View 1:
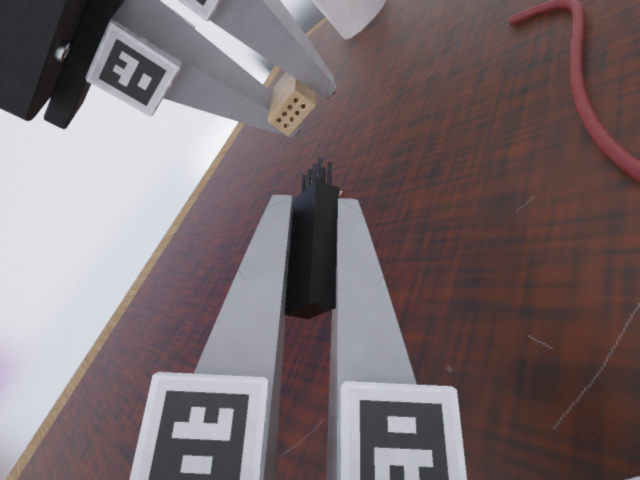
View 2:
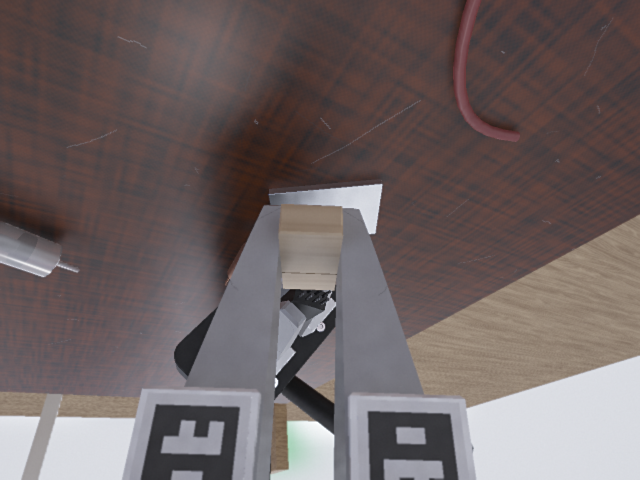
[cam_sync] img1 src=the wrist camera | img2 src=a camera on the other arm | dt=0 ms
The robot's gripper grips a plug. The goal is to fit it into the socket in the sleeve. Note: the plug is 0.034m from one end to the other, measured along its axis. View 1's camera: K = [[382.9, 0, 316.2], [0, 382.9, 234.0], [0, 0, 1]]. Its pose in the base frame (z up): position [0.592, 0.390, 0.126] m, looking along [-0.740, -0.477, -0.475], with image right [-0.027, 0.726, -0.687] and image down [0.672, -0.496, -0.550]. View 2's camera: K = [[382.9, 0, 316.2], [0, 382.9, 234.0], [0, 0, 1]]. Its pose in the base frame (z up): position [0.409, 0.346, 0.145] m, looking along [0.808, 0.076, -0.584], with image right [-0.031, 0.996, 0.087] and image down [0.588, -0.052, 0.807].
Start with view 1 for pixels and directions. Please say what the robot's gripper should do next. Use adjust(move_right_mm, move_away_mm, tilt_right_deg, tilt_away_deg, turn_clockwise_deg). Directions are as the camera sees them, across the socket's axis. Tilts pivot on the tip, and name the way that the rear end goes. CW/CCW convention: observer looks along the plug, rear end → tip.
adjust(-7.2, -1.9, 1, -20, 10)

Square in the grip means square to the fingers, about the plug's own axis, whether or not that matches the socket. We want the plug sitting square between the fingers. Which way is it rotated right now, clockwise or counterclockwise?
Right now it's rotated clockwise, by 28°.

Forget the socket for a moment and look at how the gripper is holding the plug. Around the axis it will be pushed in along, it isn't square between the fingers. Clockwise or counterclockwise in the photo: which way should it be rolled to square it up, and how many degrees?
counterclockwise, 28 degrees

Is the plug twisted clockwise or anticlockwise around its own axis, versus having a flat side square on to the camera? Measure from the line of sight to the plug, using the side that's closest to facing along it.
clockwise
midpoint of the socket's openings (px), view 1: (291, 113)
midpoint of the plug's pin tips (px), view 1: (316, 169)
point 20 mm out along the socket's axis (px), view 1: (287, 152)
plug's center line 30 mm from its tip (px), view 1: (310, 290)
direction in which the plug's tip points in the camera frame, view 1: [0.04, -0.89, 0.45]
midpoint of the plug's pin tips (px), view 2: (317, 291)
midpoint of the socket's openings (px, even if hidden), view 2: (309, 276)
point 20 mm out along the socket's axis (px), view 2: (307, 308)
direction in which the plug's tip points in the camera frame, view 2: [0.31, -0.36, -0.88]
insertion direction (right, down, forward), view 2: [0.03, -0.56, -0.83]
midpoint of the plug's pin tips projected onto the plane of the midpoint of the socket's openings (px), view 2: (320, 252)
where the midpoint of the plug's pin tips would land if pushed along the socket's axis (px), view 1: (316, 121)
